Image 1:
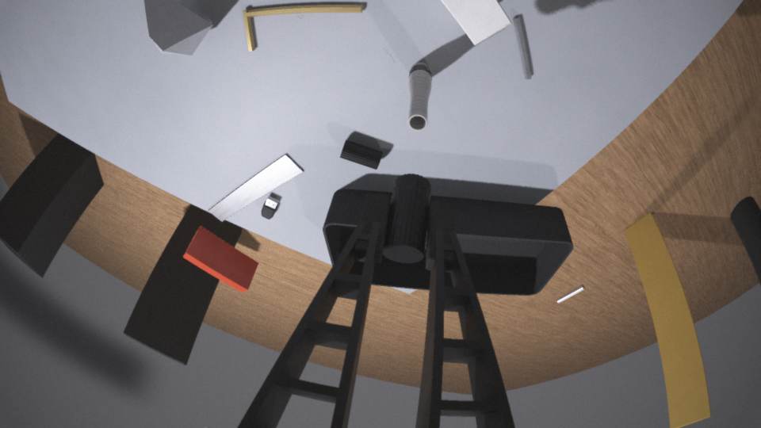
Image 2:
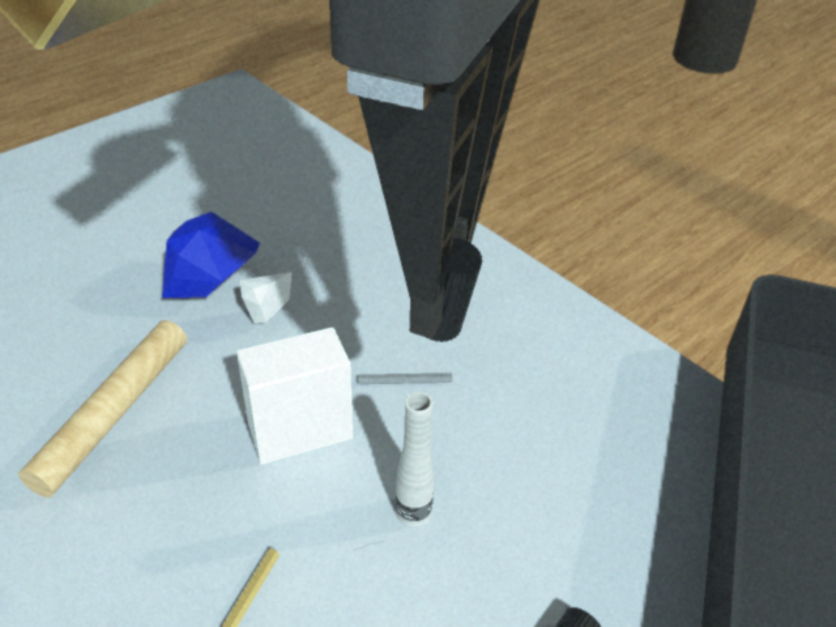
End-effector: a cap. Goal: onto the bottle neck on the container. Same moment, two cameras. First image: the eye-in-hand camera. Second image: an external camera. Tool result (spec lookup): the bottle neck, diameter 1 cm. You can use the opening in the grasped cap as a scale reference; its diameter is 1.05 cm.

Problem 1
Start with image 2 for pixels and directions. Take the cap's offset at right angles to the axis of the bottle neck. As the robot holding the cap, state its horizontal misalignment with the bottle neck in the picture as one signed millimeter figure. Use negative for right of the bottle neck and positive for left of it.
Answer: -5.0 mm
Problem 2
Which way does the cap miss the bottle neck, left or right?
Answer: right
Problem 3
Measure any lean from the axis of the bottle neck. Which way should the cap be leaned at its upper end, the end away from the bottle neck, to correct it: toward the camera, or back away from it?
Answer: Back away from it
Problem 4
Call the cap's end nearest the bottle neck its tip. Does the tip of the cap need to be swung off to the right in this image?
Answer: Yes.
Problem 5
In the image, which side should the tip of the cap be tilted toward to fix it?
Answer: Right
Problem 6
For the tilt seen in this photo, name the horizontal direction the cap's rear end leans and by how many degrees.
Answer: Right, 8°
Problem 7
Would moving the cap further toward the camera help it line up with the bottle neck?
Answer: No
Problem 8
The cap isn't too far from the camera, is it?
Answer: No, it isn't.
